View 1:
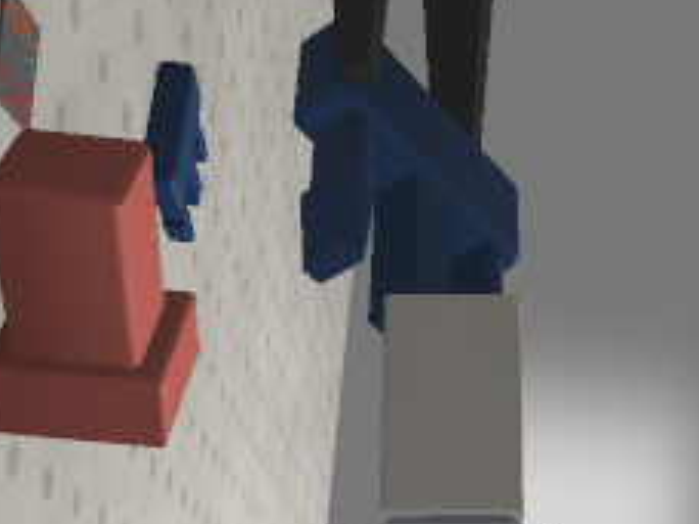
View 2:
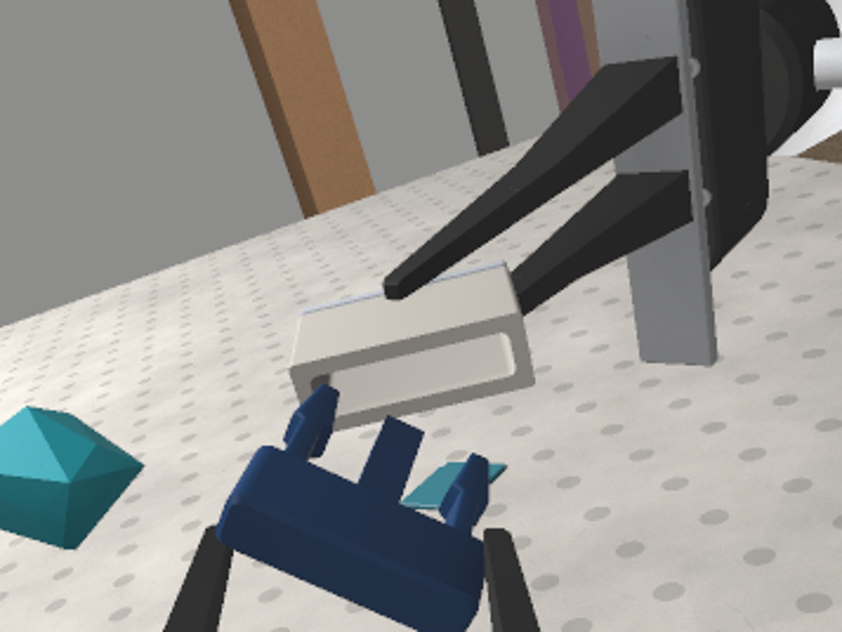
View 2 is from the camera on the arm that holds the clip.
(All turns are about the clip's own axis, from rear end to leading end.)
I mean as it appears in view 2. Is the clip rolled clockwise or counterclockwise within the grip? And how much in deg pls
clockwise, 21 deg
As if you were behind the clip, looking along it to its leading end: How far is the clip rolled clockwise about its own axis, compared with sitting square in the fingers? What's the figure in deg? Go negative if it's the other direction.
21
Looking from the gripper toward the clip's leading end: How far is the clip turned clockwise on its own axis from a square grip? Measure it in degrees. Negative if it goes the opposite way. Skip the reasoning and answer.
21
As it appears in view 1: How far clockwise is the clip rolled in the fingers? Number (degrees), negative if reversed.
-21
